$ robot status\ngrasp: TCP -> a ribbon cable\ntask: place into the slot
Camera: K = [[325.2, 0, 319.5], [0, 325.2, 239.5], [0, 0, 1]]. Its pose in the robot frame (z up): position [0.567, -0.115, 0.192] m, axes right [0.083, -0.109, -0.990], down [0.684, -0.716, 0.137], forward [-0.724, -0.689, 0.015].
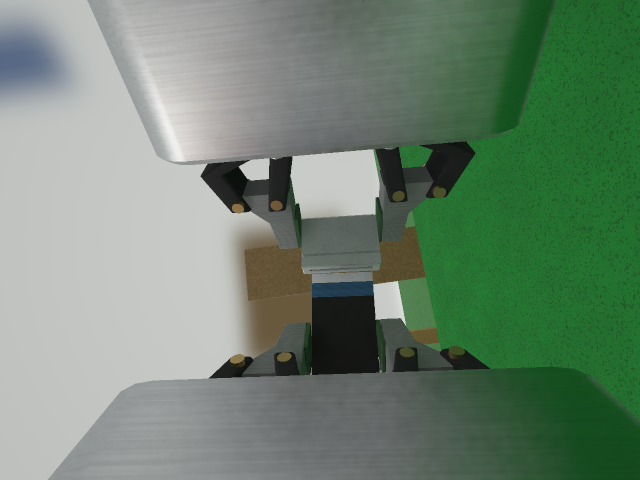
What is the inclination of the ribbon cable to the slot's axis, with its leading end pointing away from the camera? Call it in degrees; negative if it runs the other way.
-2

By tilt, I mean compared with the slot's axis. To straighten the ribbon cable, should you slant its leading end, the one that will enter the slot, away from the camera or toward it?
away

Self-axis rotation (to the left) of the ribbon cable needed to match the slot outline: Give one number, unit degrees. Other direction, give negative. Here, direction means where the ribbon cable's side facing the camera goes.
-2

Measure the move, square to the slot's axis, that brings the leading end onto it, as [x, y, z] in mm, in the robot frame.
[0.0, 0.0, 0.1]

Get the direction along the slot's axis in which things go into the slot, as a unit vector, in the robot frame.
[-0.93, 0.35, -0.09]

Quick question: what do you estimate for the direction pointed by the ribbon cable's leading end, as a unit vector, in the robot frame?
[-0.92, 0.38, -0.11]
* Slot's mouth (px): x=341, y=269
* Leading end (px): x=341, y=273
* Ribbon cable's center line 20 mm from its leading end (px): x=343, y=321
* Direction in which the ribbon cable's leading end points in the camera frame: [-0.01, -0.92, 0.40]
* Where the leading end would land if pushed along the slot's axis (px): x=341, y=269
